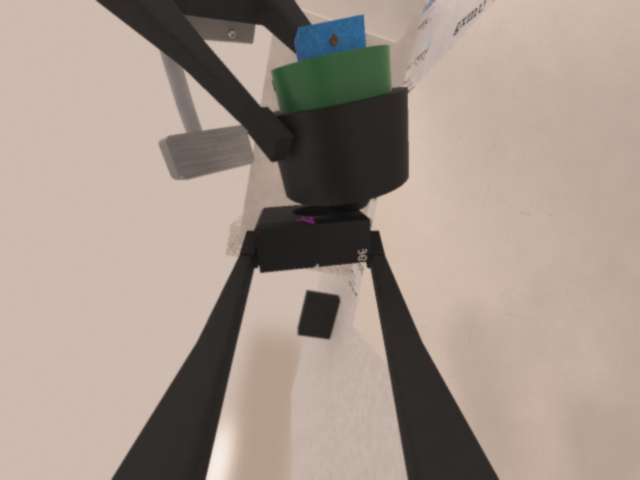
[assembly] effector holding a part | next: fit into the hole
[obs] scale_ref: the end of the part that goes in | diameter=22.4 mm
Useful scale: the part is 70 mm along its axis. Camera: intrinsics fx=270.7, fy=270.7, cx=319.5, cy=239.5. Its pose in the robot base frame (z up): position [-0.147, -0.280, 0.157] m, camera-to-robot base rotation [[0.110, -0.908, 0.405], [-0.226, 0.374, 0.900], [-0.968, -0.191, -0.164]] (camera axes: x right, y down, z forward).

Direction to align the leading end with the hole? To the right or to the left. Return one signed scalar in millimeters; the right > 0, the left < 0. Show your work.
Leading end at (348, 204), hole at (316, 210)
Gap along the axis ≈ 2.4 mm
Pushed straight in, it lands at (348, 208)
Its miss has a component of 32.2 px to the right
Scale that way ≈ 2.01 px/mm
Offset = 32.2 / 2.01 = 16.0 mm
=> -16.0
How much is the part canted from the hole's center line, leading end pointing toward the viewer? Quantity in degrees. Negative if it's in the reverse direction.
-12
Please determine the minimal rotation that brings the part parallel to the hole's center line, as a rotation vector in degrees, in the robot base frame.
[3, 8, 10]
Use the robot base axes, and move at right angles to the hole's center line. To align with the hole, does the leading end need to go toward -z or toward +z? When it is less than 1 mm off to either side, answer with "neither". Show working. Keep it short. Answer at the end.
Move to the right ≈ -16.0 mm, along [0.13, -0.29, -0.95]
Move away from the viewer ≈ 0.3 mm, along [0.68, 0.73, -0.13]
z: -16.0 × -0.95 + 0.3 × -0.13 = 15.2 mm
=> +z
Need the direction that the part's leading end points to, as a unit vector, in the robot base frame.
[-0.56, 0.72, -0.41]
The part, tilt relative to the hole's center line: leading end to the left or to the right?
Right
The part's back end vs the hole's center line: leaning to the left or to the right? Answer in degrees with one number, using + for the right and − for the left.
-7
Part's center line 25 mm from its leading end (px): (341, 152)
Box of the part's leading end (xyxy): [328, 196, 368, 212]
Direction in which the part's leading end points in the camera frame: [0.18, 0.85, 0.49]
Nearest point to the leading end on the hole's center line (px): (316, 205)
